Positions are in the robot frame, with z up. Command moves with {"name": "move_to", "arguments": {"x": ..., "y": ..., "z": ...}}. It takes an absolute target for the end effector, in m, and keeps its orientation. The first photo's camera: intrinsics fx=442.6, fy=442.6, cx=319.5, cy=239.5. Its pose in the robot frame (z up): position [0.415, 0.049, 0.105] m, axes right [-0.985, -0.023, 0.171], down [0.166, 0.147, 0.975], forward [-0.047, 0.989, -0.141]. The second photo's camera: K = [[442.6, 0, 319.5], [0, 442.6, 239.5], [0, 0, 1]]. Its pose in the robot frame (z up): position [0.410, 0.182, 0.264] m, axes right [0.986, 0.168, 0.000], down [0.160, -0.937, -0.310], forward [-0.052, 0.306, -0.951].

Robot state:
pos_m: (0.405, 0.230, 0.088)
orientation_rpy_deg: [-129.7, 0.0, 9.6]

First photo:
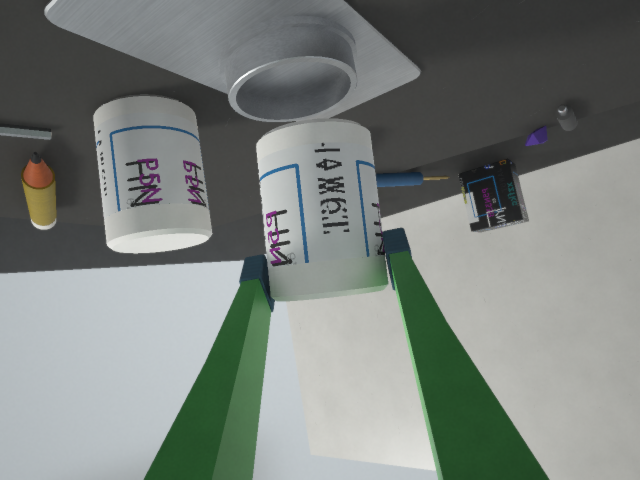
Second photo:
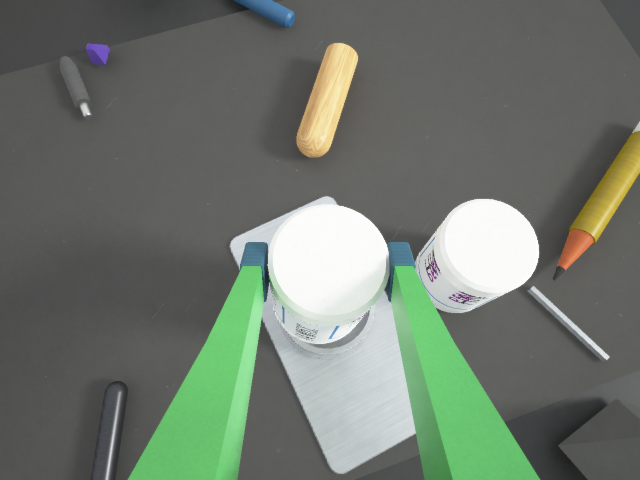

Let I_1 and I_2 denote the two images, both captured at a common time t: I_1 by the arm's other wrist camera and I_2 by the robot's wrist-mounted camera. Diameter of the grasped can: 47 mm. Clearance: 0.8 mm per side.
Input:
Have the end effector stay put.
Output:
{"name": "move_to", "arguments": {"x": 0.405, "y": 0.230, "z": 0.088}}
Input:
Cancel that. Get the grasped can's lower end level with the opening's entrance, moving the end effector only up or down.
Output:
{"name": "move_to", "arguments": {"x": 0.405, "y": 0.230, "z": 0.067}}
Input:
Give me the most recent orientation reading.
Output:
[-129.7, 0.0, 9.6]
